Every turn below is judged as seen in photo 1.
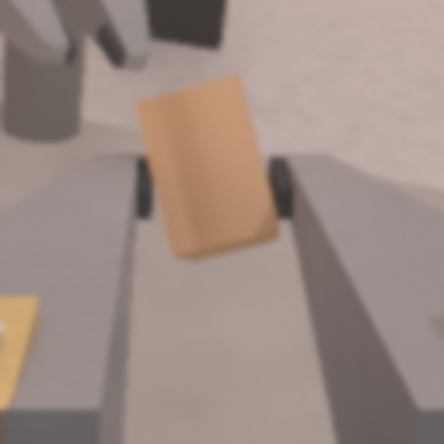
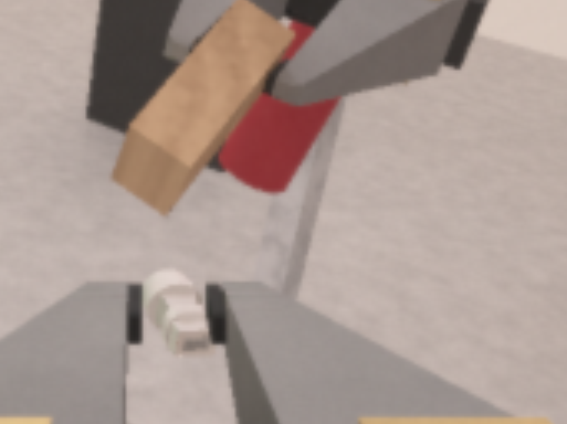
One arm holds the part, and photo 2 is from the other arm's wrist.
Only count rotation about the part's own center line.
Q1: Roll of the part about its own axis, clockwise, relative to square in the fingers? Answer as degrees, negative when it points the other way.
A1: -14
